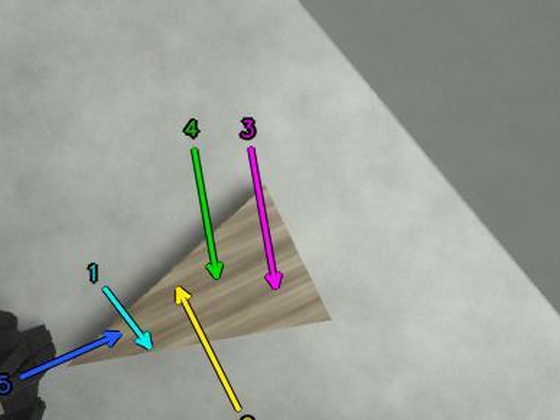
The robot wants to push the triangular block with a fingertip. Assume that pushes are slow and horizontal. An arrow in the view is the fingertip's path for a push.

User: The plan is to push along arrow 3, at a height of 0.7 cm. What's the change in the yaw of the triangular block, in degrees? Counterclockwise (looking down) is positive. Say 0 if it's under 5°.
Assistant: -45
